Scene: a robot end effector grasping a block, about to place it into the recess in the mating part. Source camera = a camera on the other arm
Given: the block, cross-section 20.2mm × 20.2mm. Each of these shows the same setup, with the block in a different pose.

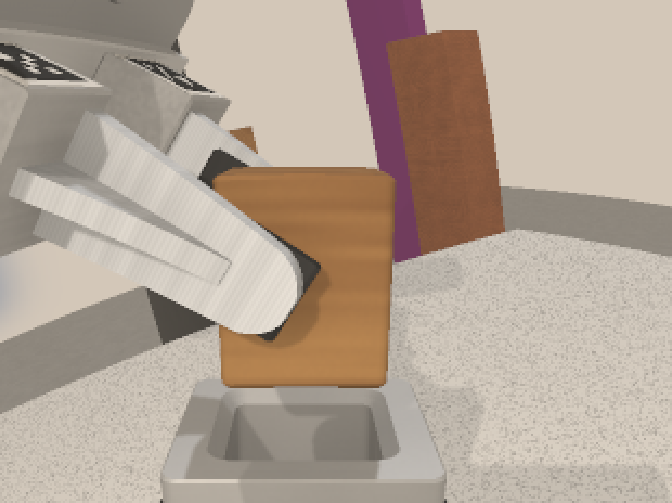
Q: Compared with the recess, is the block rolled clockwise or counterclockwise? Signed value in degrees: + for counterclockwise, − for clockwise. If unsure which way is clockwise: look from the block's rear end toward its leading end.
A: 0
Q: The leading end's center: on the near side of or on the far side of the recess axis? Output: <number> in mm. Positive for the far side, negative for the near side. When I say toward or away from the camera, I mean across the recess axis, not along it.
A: -0.2
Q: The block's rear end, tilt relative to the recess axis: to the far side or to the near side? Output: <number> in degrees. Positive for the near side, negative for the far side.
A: 0

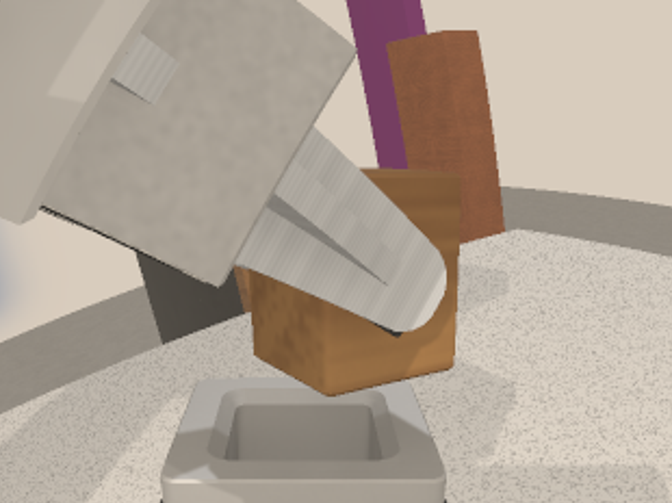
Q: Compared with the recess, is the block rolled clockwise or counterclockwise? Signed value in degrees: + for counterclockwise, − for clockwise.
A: +30
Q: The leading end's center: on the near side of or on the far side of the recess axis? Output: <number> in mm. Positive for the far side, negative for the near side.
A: -0.1
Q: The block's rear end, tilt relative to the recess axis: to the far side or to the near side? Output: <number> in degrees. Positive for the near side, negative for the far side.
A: -1

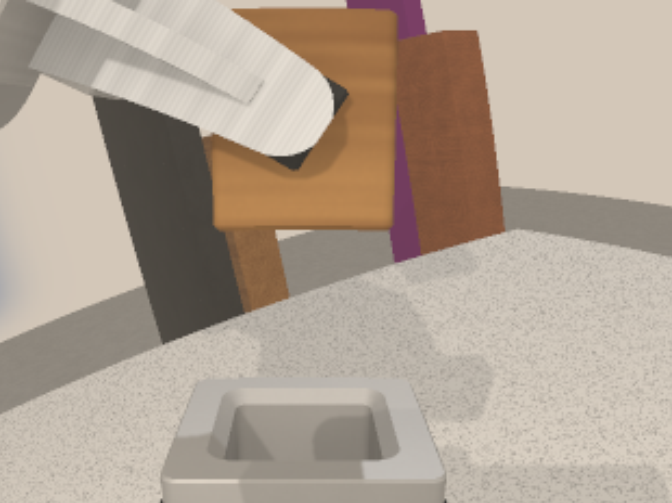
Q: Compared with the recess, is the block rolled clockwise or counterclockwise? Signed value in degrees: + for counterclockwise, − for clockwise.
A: 0
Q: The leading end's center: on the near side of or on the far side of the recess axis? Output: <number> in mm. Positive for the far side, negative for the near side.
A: 0.0
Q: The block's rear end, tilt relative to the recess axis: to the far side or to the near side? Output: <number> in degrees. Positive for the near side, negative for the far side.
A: 0

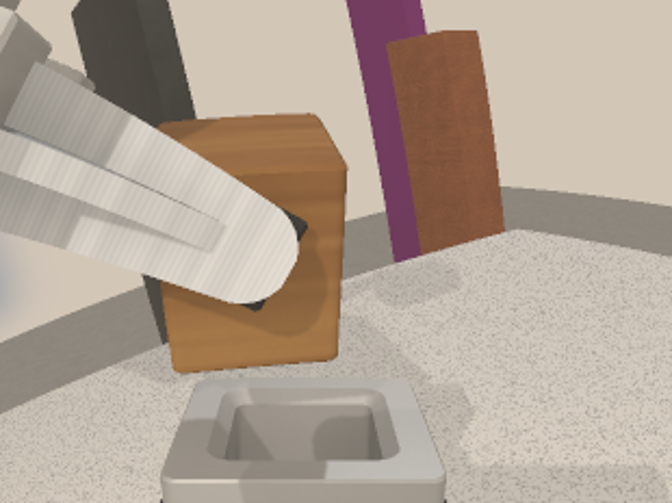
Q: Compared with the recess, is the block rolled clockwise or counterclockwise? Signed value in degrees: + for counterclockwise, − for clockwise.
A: +8
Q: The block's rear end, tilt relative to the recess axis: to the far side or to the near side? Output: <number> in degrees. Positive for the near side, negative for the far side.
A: +19

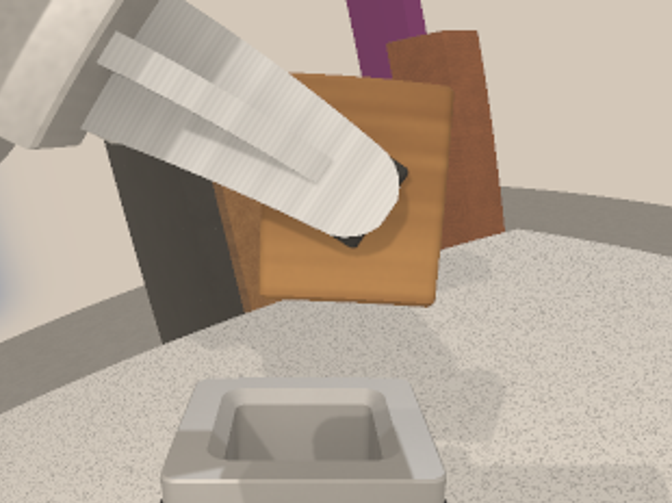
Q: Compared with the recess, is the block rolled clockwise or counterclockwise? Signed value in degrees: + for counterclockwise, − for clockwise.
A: +2
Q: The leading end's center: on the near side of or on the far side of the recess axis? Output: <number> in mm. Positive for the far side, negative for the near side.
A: -1.9
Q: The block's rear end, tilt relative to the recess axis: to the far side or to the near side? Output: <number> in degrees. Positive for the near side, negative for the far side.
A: -1

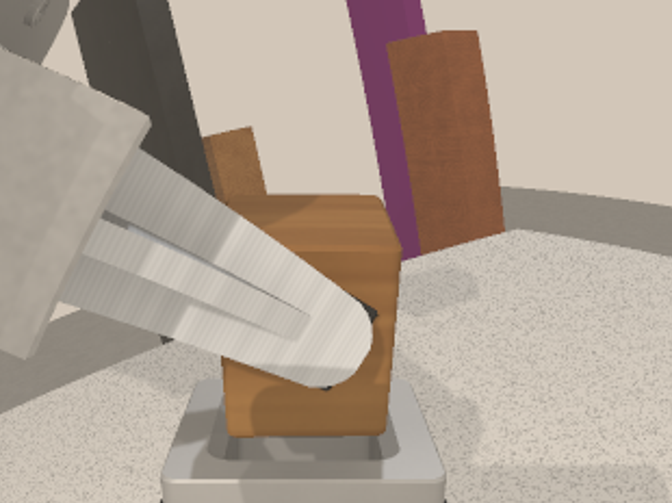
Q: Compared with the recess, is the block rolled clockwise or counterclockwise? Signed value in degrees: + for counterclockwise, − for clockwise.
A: +1
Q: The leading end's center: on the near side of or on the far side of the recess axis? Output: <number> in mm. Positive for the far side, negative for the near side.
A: 0.0
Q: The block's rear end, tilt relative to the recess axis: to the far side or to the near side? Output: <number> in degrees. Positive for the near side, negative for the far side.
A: +12

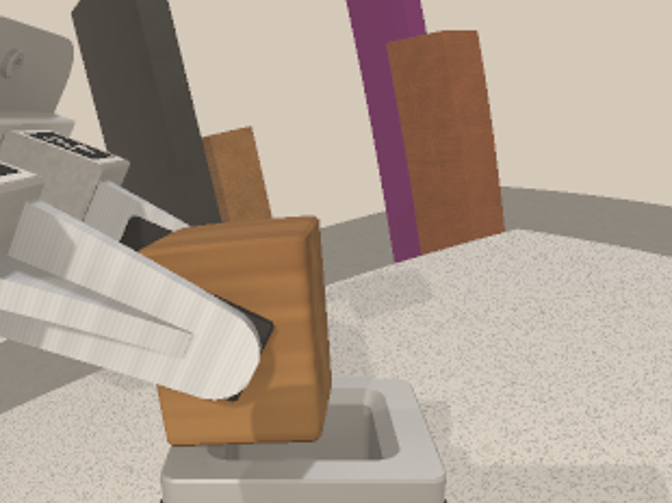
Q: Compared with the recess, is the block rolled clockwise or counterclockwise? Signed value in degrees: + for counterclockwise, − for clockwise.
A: -7
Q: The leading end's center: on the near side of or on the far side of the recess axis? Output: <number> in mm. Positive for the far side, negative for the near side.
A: -0.1
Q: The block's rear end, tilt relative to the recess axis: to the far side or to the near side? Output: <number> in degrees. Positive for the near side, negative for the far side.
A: 0

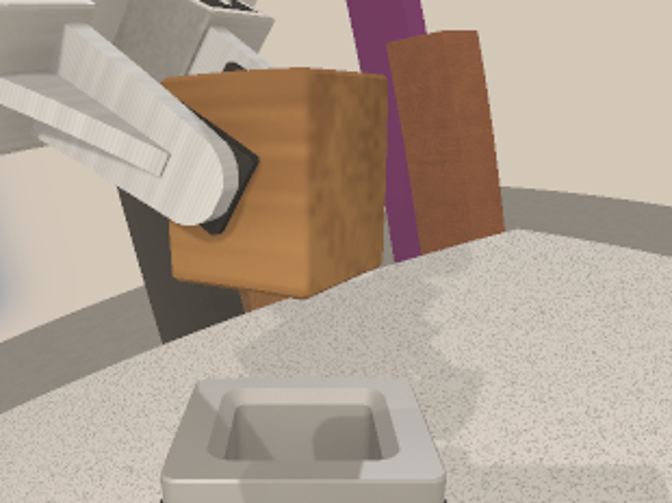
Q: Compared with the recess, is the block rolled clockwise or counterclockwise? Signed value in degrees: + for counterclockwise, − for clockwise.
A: -32
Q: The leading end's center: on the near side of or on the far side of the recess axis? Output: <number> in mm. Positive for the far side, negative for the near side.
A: +0.1
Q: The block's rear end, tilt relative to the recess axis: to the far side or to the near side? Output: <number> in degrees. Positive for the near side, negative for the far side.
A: +3
